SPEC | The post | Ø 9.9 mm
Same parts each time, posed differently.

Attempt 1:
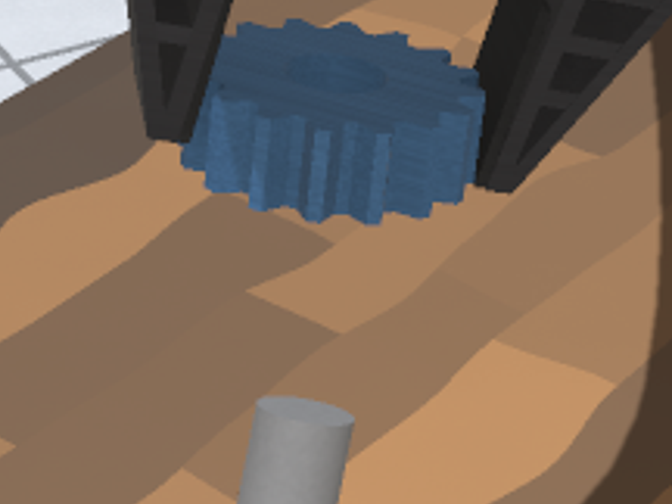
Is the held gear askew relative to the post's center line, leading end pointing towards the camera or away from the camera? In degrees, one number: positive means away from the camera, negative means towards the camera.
15

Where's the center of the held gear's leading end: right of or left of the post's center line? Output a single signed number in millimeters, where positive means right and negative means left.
-3
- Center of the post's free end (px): (305, 410)
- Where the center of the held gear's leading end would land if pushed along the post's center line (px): (283, 380)

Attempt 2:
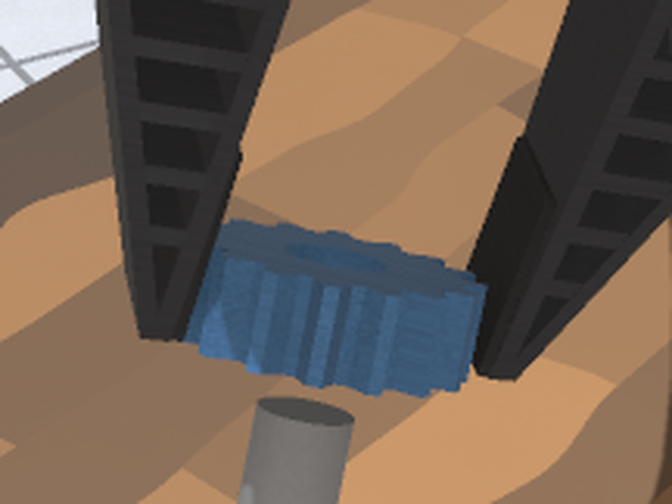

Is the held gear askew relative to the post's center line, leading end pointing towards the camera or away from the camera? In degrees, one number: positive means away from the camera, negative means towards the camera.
0

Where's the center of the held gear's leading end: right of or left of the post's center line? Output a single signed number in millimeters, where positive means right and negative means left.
0
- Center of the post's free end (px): (305, 410)
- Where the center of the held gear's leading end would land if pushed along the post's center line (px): (305, 410)
